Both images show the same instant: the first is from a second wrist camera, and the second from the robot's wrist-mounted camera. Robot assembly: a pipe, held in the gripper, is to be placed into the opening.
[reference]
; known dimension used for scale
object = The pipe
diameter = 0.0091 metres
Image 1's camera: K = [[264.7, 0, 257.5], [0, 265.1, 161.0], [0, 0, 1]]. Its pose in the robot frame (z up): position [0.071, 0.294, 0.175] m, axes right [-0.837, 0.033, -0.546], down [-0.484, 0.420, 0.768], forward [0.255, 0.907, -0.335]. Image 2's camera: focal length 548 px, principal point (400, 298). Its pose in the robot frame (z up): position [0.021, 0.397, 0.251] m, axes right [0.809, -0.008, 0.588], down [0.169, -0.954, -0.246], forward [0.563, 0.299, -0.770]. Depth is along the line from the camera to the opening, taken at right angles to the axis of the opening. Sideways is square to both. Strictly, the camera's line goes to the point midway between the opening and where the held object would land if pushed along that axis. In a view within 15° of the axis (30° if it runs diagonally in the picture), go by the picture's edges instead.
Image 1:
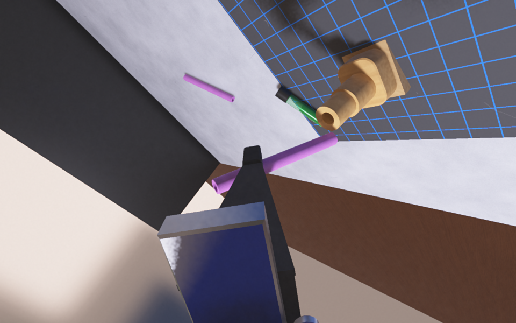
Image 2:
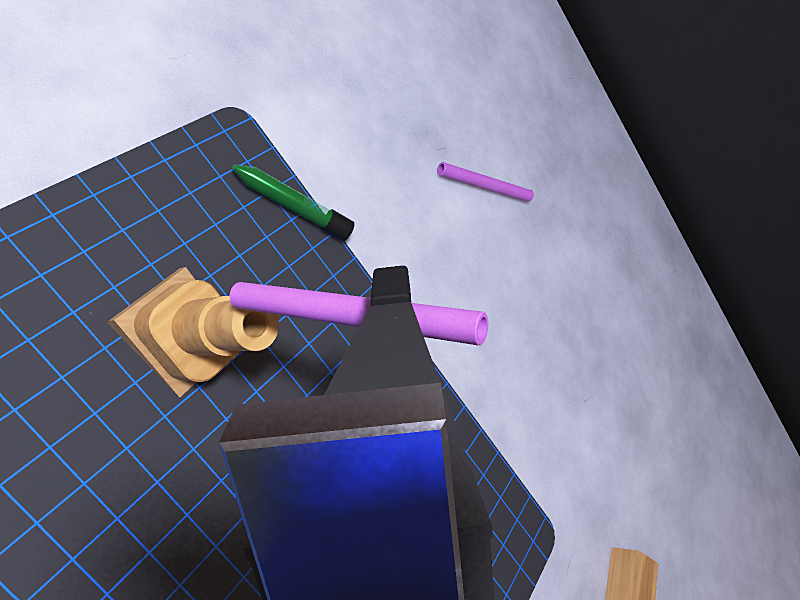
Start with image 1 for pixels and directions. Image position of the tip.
(332, 138)
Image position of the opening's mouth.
(327, 118)
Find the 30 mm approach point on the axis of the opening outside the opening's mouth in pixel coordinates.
(300, 143)
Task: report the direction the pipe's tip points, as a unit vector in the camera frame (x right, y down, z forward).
[0.85, -0.34, 0.40]
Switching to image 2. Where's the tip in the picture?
(239, 295)
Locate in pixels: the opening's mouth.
(256, 324)
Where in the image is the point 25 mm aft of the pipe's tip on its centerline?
(296, 303)
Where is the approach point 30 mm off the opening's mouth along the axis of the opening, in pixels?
(305, 321)
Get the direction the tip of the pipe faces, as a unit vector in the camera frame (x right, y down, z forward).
[-0.87, -0.10, 0.48]
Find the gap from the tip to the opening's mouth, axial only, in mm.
4.4
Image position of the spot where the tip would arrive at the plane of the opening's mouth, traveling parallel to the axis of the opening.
(233, 296)
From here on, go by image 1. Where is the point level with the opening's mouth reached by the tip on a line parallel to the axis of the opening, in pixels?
(336, 135)
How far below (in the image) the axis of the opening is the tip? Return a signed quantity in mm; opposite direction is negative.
+12.2
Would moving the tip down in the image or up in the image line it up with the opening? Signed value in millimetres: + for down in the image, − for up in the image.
-12.2
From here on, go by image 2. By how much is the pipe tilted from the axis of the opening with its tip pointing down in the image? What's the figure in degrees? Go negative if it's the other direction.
-10
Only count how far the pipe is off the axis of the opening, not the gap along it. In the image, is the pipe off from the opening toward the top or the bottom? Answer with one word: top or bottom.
top
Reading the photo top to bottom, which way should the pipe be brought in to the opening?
Toward the bottom
